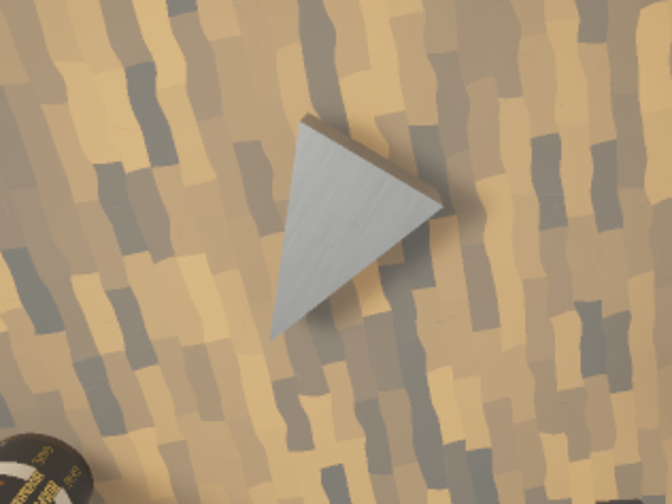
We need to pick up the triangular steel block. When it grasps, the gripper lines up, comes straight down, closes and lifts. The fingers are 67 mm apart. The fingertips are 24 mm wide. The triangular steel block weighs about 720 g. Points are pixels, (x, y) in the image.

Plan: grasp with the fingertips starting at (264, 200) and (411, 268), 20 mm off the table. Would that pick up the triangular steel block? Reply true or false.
true
